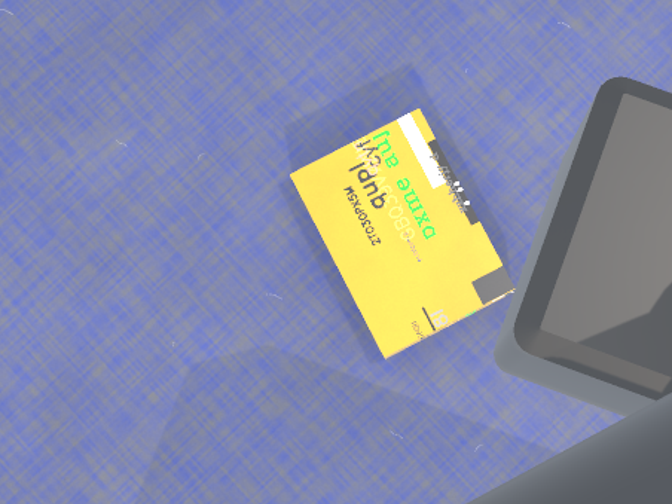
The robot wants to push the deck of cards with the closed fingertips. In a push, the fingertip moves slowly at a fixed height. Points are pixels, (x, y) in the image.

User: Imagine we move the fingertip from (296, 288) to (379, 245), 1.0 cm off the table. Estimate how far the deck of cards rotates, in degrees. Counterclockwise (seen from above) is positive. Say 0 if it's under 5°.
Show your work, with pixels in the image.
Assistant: In the image, it goes mostly right.
The center of mass is at (402, 234).
The push's line passes through the center of mass.
Pushing right, through the center of mass, slides it with almost no turn.
Answer: 0
